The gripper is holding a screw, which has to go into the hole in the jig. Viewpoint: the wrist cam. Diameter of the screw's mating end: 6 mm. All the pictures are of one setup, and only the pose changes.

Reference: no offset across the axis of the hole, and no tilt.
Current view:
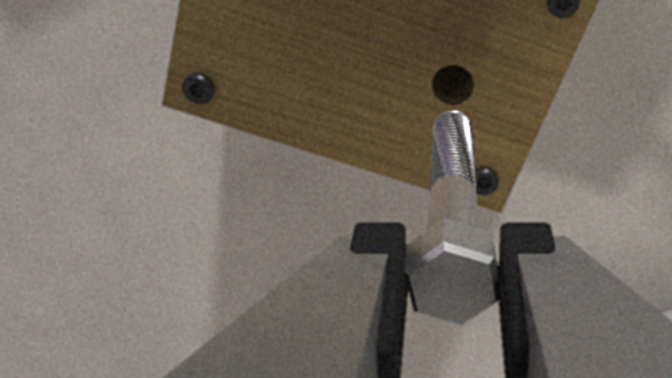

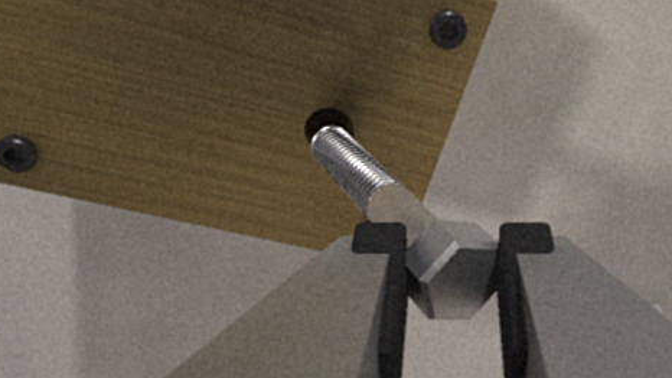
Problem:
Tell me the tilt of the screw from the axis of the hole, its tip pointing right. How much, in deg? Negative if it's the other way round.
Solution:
-20.0
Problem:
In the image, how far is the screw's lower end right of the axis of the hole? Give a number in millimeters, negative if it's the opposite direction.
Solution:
0.0
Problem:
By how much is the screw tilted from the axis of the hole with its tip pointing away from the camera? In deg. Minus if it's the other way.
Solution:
2.2
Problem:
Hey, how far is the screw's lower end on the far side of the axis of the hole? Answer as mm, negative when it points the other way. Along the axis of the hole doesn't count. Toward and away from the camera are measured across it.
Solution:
1.3

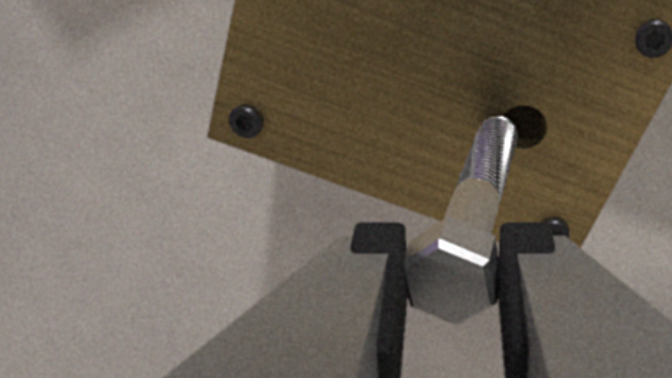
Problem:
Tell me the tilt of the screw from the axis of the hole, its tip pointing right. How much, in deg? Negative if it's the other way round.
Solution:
5.6
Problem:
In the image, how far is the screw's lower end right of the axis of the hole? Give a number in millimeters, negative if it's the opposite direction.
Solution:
-3.7
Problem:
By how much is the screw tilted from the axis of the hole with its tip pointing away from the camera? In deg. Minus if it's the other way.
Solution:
0.6
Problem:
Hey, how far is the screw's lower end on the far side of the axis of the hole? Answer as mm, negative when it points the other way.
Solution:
0.1
